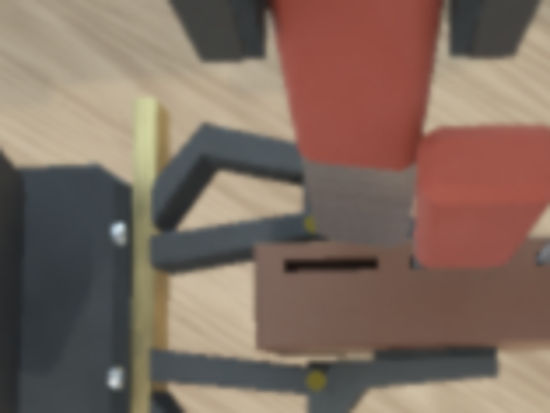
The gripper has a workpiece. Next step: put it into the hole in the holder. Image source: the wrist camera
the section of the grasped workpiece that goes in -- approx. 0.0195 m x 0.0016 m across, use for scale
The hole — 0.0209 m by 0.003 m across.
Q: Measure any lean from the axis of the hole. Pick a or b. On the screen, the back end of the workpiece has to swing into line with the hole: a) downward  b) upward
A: a
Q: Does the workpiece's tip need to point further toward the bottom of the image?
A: No
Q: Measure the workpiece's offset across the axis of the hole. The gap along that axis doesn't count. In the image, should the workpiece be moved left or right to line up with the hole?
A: Left
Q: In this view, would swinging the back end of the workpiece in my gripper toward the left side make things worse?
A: No
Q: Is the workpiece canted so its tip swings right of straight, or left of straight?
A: Left
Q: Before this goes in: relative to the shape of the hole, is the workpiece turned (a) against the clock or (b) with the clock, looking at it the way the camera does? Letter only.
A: b
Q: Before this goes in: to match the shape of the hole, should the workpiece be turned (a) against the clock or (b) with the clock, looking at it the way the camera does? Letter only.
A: a
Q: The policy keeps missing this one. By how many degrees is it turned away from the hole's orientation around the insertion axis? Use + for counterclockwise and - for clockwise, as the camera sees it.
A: -8°
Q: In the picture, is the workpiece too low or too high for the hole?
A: It's too high in the picture.
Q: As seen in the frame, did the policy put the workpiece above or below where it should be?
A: Above
